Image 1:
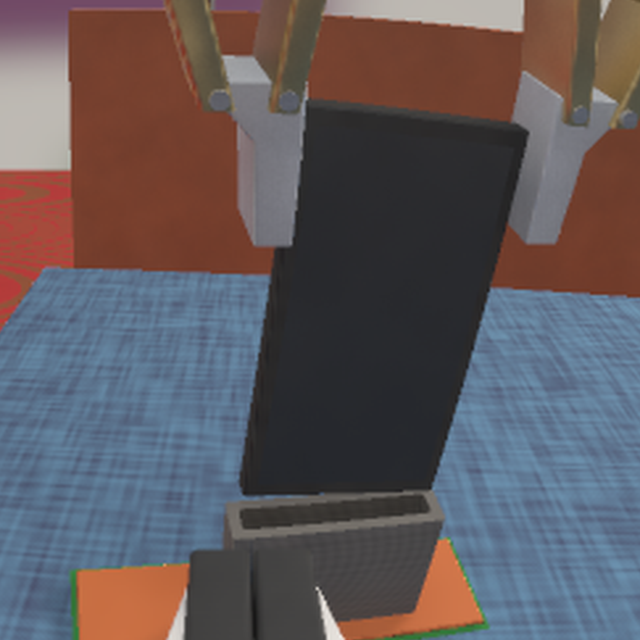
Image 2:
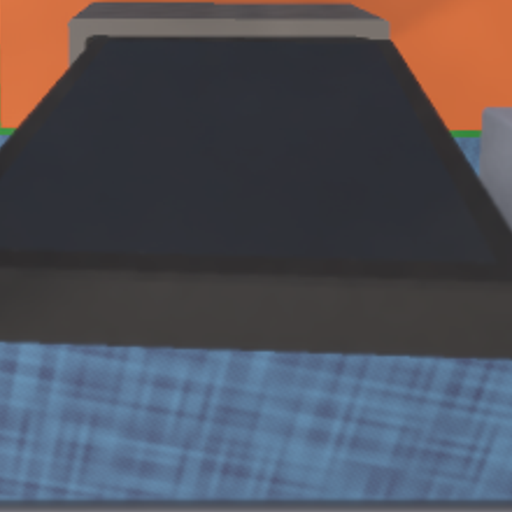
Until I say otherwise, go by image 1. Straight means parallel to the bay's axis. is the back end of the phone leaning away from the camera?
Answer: yes

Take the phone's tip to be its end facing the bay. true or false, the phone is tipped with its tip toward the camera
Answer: true

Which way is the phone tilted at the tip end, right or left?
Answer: Left

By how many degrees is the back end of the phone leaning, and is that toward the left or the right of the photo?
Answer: 2°, toward the right.

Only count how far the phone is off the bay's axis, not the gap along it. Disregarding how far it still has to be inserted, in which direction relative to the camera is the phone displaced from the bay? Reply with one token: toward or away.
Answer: toward

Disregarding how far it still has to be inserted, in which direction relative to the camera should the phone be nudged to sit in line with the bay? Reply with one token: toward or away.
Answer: away

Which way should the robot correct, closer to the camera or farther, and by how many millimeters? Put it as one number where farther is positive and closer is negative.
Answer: +2 mm

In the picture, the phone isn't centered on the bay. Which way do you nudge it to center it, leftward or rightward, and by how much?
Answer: Rightward, 1 mm
